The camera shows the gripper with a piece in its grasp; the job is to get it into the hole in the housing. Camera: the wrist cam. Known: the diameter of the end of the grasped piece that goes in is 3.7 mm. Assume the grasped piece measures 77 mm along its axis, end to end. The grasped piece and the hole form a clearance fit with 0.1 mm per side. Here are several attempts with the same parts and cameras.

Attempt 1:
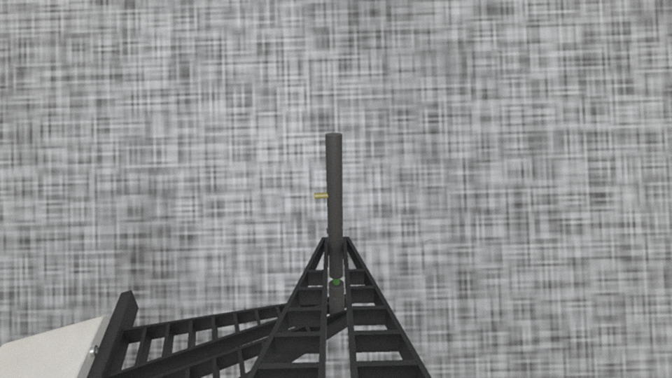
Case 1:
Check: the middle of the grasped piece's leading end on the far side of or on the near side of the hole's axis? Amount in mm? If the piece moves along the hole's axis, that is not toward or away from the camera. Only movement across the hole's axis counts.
0 mm
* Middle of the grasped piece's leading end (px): (336, 283)
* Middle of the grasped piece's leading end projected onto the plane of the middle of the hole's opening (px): (336, 283)
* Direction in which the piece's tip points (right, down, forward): [0.01, 0.93, 0.36]

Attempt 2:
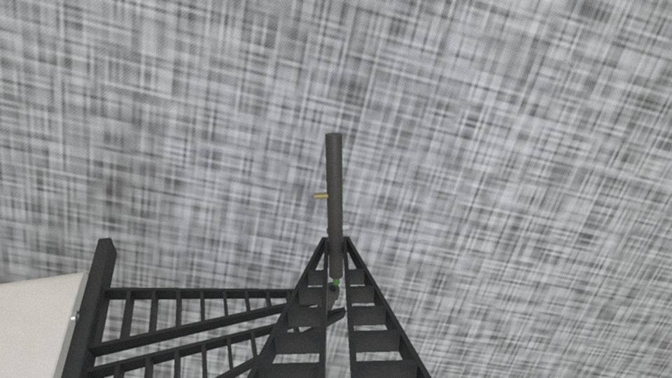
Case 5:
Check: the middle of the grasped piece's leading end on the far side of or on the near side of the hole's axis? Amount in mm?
Far side, 2 mm
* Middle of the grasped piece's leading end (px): (336, 283)
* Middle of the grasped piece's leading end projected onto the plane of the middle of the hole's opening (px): (334, 286)
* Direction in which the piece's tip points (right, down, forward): [0.01, 0.93, 0.36]

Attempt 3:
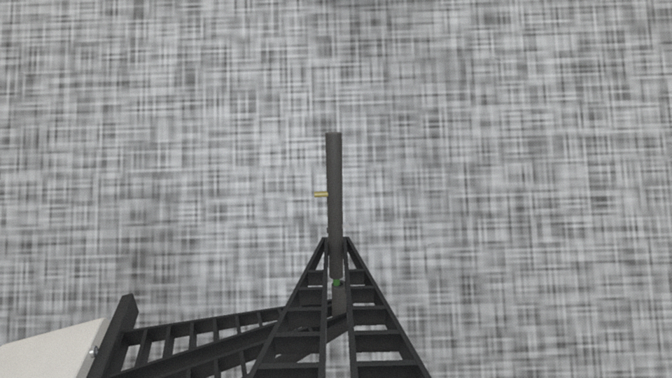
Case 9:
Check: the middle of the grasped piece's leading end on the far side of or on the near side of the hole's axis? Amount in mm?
0 mm
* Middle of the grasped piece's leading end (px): (336, 283)
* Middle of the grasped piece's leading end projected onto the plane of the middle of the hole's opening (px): (336, 284)
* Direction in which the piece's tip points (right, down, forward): [0.01, 0.95, 0.32]

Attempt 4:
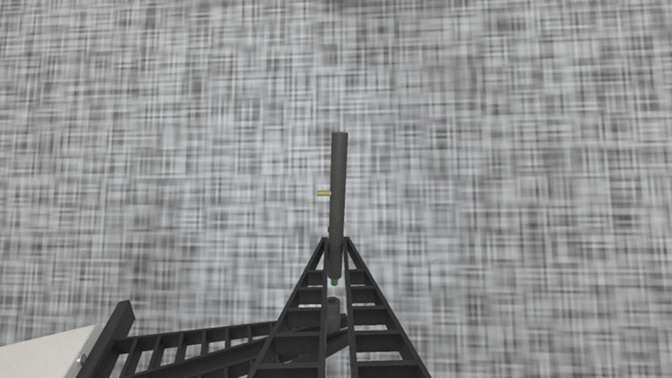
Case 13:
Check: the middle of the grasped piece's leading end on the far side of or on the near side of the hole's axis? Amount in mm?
Far side, 8 mm
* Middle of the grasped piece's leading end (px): (334, 284)
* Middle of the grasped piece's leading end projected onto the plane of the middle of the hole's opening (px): (334, 291)
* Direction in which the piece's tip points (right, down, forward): [-0.04, 0.95, 0.30]

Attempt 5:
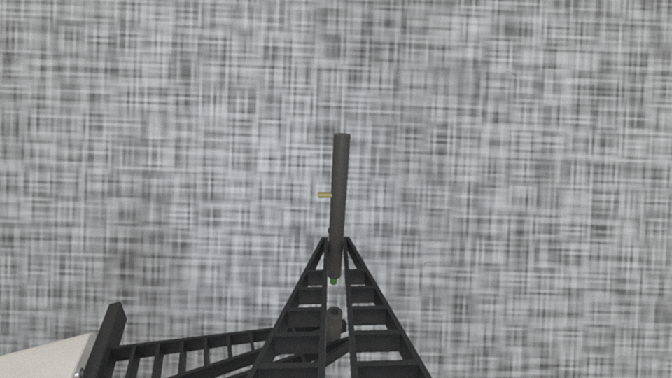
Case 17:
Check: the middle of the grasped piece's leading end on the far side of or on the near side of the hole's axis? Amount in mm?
Far side, 9 mm
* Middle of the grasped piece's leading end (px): (333, 282)
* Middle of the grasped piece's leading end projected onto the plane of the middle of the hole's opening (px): (332, 299)
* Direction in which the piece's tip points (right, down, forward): [-0.05, 0.93, 0.36]

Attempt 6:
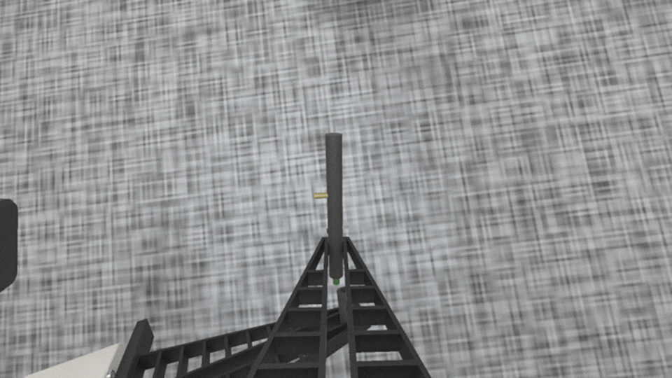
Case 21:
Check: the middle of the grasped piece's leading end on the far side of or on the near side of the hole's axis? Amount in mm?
0 mm
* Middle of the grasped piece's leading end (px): (336, 283)
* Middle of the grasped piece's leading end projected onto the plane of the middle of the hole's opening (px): (337, 290)
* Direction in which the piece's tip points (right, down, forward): [0.01, 0.93, 0.36]

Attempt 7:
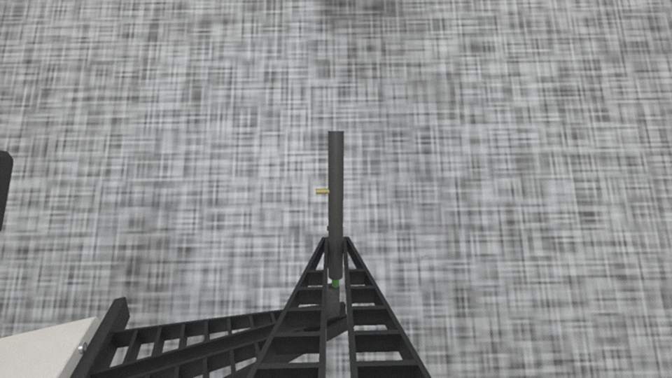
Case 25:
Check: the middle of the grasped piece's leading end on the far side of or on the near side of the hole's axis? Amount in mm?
Near side, 4 mm
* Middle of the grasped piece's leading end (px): (335, 285)
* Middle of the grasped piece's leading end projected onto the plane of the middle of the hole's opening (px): (335, 290)
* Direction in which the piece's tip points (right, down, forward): [0.00, 0.98, 0.22]
